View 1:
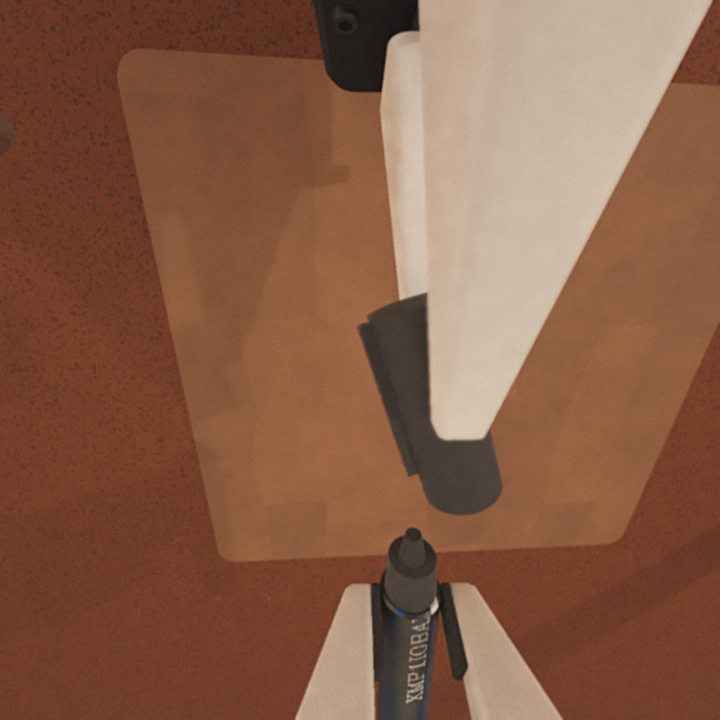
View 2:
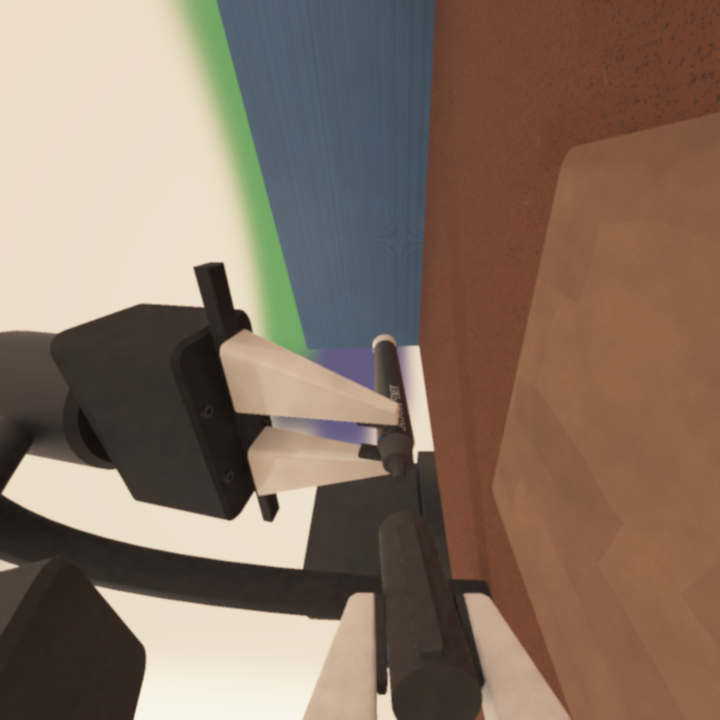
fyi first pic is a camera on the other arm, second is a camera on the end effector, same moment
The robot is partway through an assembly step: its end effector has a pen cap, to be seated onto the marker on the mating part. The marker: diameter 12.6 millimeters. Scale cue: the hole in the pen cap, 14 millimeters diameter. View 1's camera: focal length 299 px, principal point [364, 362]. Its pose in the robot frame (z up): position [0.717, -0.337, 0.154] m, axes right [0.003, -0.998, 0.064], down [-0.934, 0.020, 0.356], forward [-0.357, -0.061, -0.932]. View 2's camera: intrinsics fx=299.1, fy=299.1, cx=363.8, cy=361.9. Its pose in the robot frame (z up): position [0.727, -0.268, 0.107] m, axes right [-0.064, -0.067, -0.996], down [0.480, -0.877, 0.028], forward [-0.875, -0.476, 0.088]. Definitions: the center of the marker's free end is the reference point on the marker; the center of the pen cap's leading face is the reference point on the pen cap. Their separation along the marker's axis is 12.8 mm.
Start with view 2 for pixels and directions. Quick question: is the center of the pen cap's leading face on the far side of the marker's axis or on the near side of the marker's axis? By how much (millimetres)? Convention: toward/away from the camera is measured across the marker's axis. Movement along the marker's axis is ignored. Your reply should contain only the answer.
10 mm to the far side
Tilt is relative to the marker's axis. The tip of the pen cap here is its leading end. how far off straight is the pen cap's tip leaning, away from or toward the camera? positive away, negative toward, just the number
+18°
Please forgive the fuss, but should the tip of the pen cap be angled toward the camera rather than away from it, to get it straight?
Yes
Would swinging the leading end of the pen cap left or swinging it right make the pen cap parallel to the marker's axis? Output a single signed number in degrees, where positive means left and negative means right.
-3
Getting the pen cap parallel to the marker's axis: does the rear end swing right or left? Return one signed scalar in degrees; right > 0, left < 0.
-3
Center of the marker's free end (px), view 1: [413, 534]
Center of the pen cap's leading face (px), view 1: [461, 485]
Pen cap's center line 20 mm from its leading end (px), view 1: [439, 406]
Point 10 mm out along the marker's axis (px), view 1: [415, 498]
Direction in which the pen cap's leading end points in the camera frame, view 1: [0.31, 0.91, 0.27]
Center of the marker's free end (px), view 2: [399, 478]
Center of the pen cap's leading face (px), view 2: [404, 533]
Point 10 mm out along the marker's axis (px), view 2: [402, 504]
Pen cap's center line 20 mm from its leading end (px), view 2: [415, 591]
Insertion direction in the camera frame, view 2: [0.01, -0.48, 0.88]
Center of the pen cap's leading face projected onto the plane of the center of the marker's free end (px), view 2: [400, 498]
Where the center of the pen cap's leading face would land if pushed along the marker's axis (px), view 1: [456, 530]
